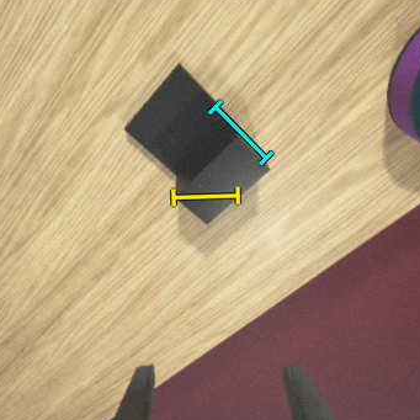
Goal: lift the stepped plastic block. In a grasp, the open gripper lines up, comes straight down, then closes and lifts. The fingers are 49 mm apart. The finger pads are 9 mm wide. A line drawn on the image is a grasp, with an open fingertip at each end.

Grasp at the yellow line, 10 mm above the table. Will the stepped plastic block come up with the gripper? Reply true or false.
false
